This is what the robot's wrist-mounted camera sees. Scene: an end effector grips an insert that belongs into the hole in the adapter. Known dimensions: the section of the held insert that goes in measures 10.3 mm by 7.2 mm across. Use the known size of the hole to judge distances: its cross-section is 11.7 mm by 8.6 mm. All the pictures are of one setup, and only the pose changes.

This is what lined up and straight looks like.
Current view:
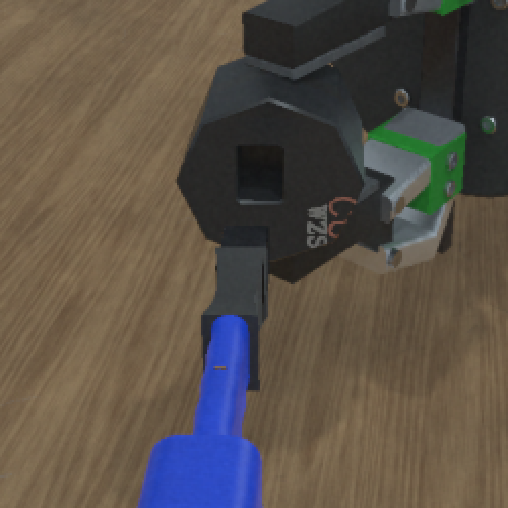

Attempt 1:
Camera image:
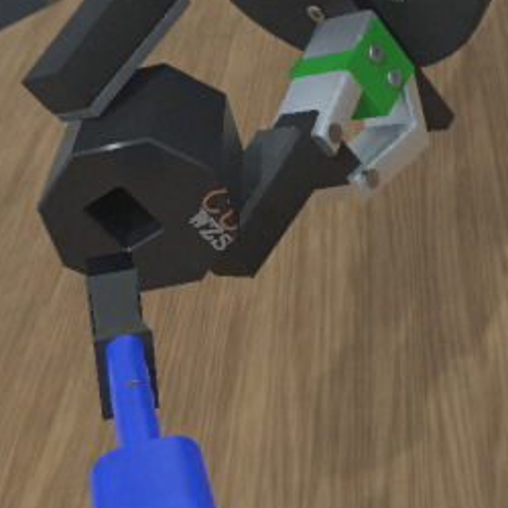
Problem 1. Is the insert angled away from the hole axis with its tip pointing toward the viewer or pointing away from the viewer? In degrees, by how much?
Away, 13.3 degrees
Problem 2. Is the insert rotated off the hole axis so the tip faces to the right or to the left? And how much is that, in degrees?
Left, 11.6 degrees
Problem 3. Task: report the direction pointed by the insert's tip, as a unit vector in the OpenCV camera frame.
[-0.32, -0.31, 0.89]

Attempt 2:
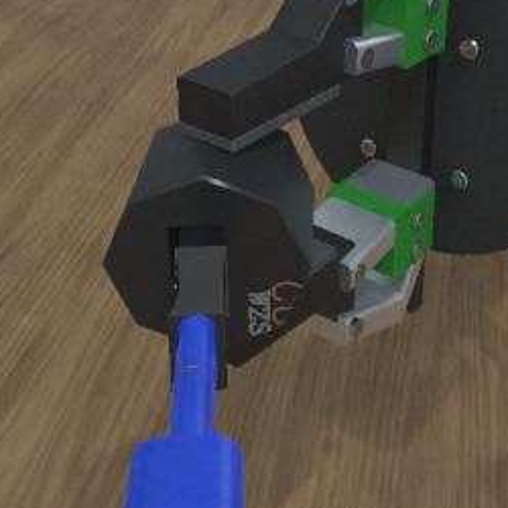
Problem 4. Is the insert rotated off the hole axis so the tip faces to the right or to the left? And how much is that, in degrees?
Left, 5.6 degrees
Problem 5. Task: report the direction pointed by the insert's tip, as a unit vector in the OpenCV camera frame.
[-0.10, -0.39, 0.92]

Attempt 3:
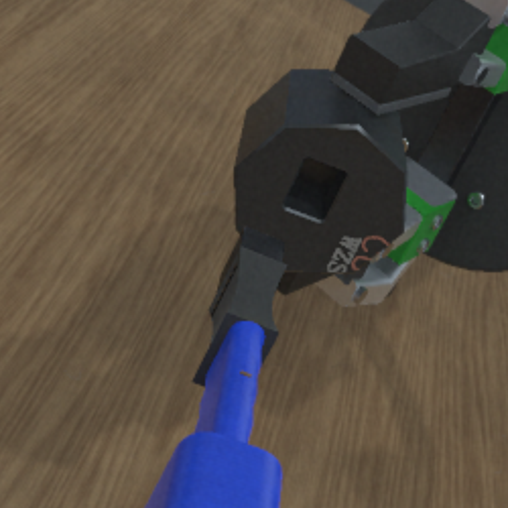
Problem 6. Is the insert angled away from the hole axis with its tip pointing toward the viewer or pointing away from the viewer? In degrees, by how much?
Away, 0.9 degrees
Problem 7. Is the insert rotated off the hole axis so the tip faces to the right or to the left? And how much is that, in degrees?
Right, 0.8 degrees
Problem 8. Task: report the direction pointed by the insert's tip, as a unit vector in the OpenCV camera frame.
[0.01, -0.37, 0.93]

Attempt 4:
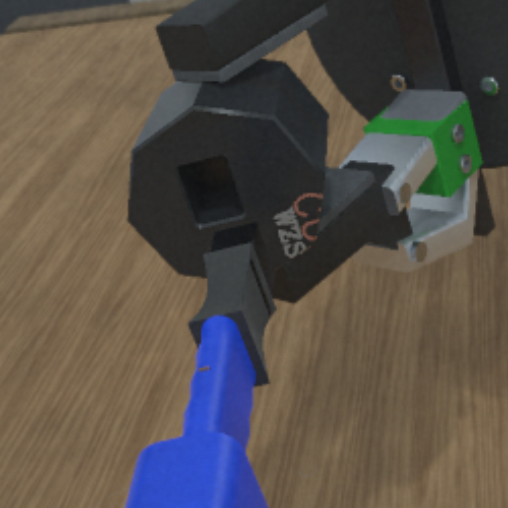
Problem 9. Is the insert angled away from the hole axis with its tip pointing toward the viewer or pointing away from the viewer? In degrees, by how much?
Toward, 2.1 degrees
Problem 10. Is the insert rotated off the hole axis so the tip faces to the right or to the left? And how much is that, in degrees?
Left, 1.5 degrees
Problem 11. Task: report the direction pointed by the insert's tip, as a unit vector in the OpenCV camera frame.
[-0.01, -0.39, 0.92]

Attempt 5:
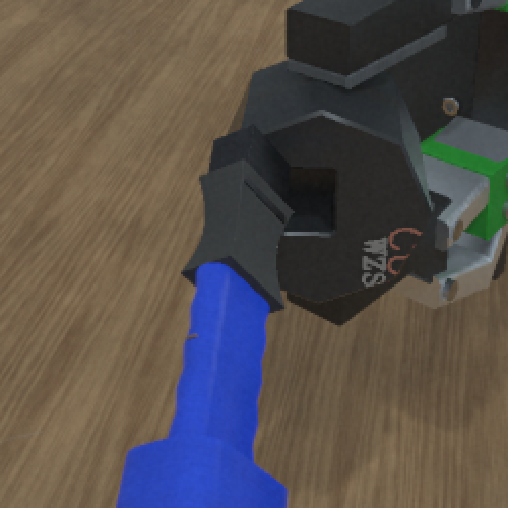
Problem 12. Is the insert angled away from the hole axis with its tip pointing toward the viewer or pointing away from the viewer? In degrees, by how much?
Toward, 19.0 degrees
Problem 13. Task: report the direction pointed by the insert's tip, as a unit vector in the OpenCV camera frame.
[0.03, -0.66, 0.75]

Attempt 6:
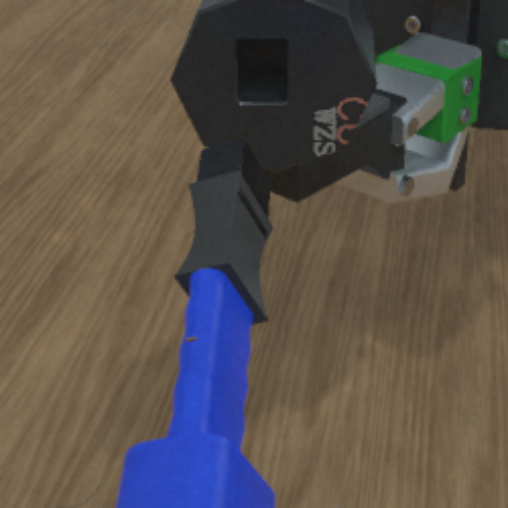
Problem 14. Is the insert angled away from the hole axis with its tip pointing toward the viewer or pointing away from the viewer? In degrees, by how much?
Toward, 15.7 degrees
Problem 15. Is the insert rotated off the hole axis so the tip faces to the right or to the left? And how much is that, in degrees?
Left, 4.0 degrees
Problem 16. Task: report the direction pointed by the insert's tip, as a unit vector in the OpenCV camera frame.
[-0.01, -0.63, 0.78]

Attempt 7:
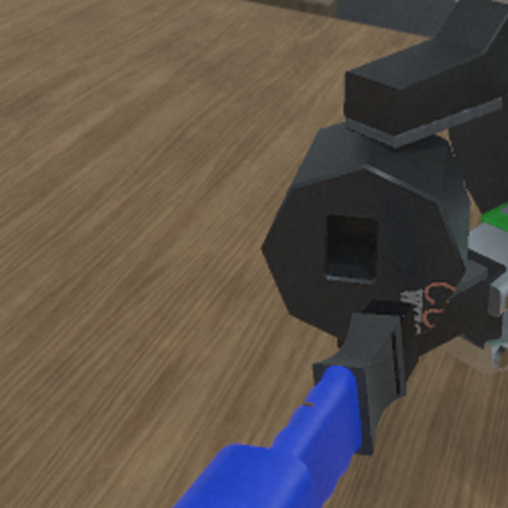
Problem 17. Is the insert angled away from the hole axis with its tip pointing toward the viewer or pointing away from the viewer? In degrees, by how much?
Away, 3.7 degrees
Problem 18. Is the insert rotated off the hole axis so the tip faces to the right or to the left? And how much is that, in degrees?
Right, 12.3 degrees
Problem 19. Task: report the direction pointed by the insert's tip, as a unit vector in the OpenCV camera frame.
[0.35, -0.18, 0.92]
